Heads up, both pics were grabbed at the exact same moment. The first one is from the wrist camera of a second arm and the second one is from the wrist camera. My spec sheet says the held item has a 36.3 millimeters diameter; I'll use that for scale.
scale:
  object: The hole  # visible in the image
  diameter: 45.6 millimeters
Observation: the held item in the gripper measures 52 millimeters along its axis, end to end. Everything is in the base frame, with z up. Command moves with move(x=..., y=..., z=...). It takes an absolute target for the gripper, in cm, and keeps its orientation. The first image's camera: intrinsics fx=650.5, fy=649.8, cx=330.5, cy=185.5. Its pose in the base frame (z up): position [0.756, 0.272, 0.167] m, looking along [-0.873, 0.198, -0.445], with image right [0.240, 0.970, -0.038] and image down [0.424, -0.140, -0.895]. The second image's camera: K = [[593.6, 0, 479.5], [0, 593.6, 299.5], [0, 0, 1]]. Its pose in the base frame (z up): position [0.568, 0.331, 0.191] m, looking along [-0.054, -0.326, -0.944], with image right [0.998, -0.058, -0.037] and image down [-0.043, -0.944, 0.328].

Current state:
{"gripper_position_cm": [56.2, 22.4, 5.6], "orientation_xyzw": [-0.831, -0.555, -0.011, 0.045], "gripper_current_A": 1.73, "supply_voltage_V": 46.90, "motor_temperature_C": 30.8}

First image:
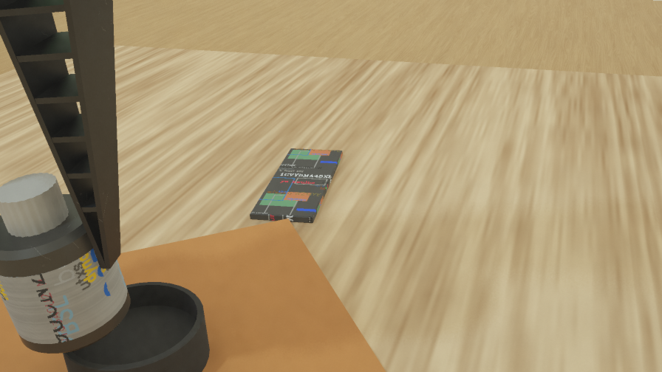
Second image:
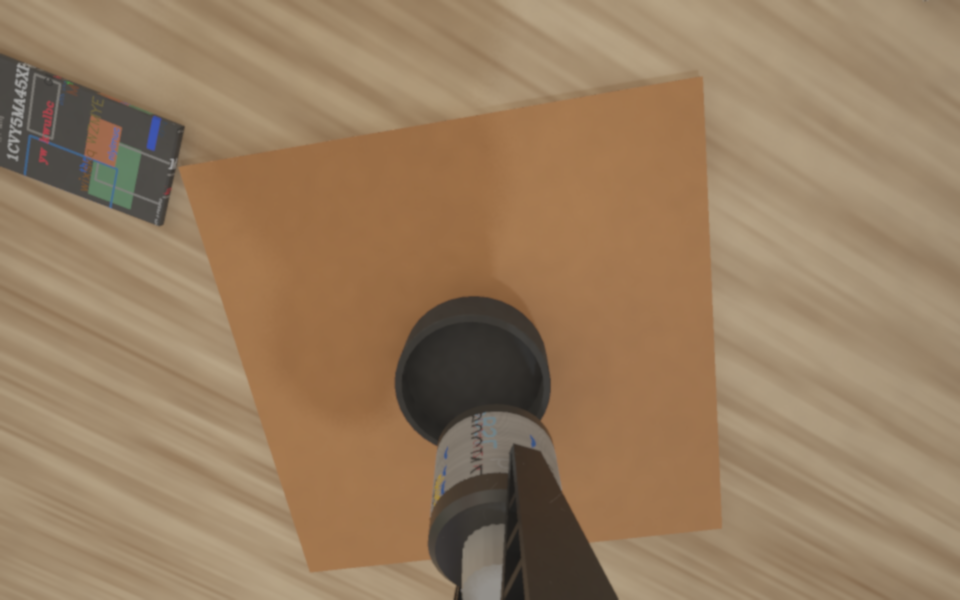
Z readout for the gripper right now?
5.6

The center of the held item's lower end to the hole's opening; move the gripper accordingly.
move(x=55.5, y=24.1, z=4.6)

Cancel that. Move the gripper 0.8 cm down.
move(x=56.2, y=22.4, z=4.8)
